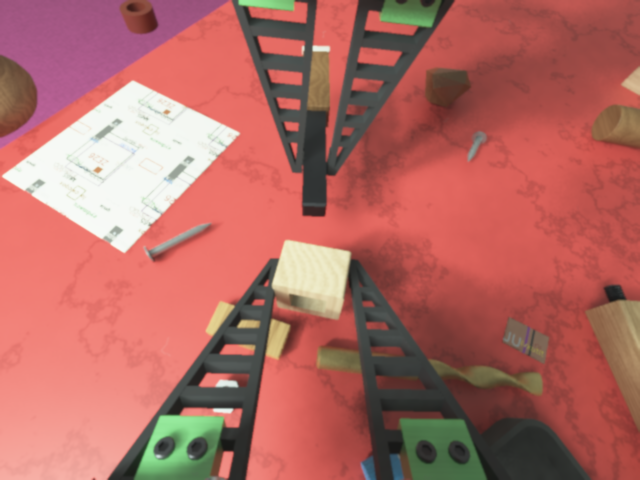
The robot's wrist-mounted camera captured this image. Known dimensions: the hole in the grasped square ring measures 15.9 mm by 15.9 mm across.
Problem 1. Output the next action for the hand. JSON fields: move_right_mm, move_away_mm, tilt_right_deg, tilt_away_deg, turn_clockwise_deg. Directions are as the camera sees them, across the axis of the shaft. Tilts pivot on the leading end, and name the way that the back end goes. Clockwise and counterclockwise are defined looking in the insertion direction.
{"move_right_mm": -1.7, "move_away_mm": -7.3, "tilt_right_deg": 11, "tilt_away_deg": 4, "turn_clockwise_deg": 1}
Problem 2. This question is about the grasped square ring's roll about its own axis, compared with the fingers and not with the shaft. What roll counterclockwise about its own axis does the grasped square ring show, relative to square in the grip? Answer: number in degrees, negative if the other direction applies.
-0.4
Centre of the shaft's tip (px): [314, 211]
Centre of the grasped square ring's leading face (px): [317, 260]
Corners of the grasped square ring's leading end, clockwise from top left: [284, 239], [351, 251], [345, 278], [288, 267]
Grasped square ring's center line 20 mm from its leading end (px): [308, 301]
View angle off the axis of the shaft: 58.8°
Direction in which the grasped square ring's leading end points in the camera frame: [0.20, -0.84, 0.51]
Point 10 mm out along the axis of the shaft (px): [313, 230]
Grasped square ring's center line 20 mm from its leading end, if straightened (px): [317, 303]
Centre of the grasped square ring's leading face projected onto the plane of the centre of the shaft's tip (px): [317, 219]
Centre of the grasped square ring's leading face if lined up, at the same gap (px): [313, 254]
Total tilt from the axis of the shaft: 11.8°
